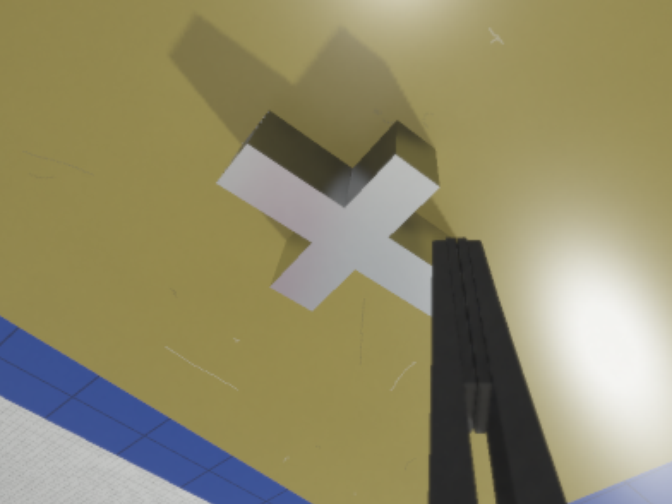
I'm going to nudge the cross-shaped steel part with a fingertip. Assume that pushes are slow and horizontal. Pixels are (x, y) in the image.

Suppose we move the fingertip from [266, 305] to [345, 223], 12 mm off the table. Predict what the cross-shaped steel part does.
It slides along with almost no turn.
